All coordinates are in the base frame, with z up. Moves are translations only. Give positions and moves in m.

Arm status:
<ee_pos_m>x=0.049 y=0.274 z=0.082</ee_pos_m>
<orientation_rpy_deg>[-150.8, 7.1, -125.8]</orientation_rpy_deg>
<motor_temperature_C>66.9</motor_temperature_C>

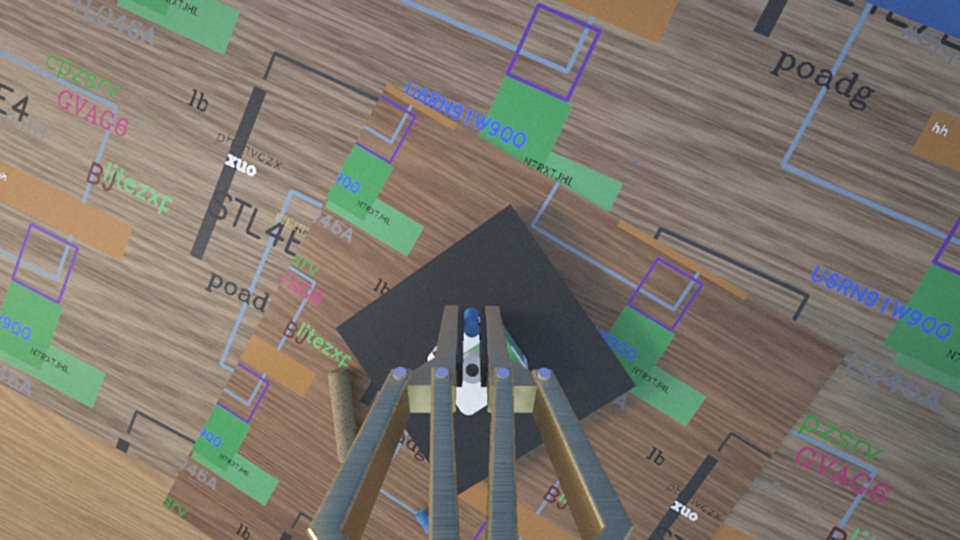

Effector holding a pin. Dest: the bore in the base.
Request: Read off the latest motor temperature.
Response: 66.9 C
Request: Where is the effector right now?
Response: x=0.049 y=0.274 z=0.082
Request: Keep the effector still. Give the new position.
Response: x=0.049 y=0.274 z=0.082
